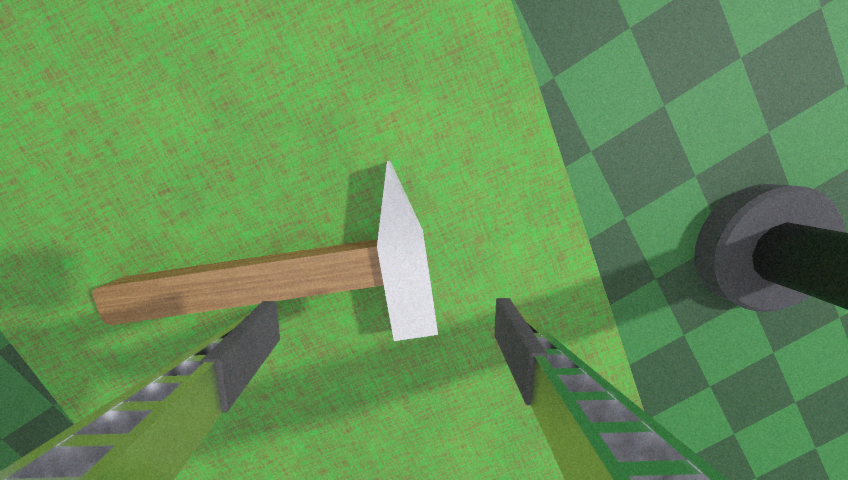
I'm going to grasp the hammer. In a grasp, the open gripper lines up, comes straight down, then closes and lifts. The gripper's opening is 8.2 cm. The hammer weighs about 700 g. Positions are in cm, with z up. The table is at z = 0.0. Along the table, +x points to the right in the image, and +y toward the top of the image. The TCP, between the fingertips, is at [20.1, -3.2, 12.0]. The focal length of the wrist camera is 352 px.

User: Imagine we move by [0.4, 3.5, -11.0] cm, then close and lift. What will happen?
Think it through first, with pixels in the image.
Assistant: Open fingertips: [341, 195] and [465, 195]
Their height above the table: 1.0 cm
Way in: clear.
The fingers overlap it by 2.0 cm from their tips.
Width at the pads: 1.7 cm
Once gripped, the pads press on it about 15° from head-on.
Weight: about 700 g
Center of mass: [390, 266], 4.7 cm horizontally from the middle of where it's gripped
That's more twist than the pads can resist.
Answer: It swings in the fingers, since they grip too far from its center of mass.

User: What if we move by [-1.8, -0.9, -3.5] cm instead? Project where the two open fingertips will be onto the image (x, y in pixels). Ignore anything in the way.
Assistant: [269, 305] and [440, 303]

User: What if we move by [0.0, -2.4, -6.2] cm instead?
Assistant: [323, 309] and [468, 307]
